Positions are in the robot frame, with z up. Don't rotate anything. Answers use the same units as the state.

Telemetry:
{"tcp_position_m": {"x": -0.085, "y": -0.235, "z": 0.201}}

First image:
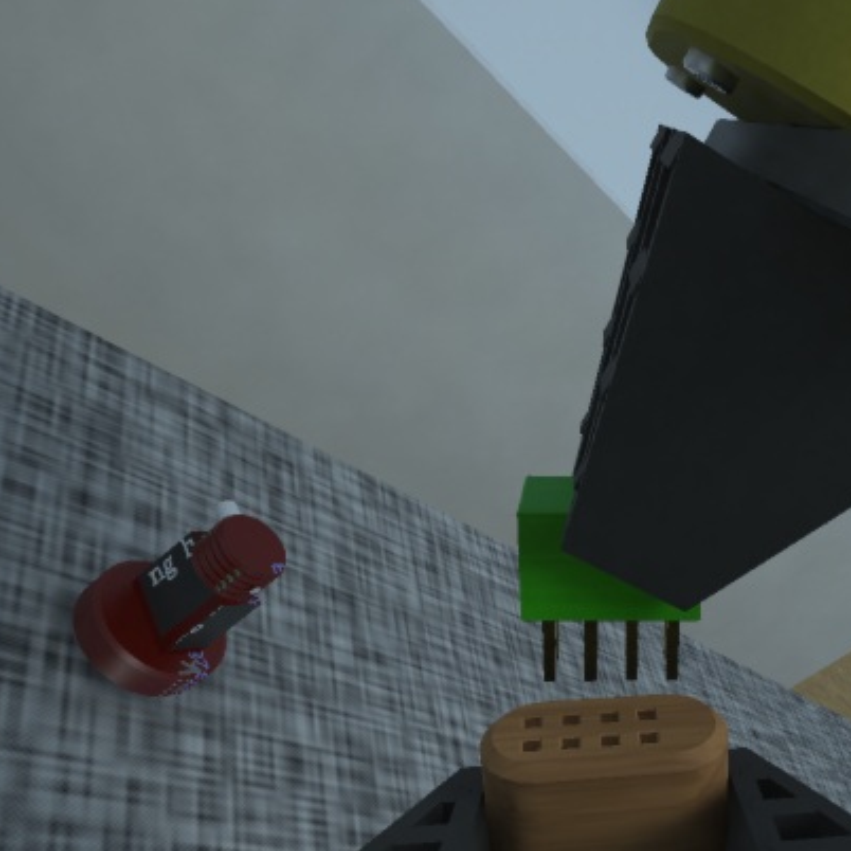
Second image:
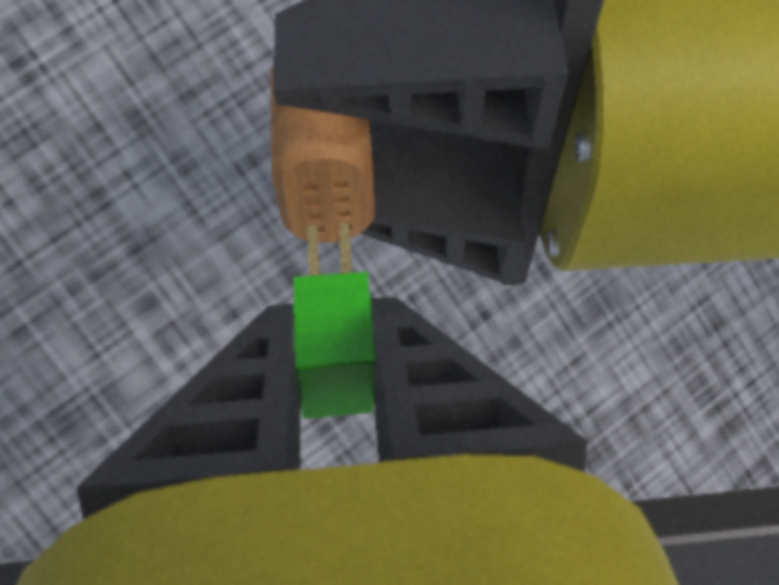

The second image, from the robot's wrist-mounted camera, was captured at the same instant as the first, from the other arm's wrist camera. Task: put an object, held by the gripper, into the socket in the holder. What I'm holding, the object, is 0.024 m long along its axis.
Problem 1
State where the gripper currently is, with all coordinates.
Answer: {"x": -0.085, "y": -0.235, "z": 0.201}
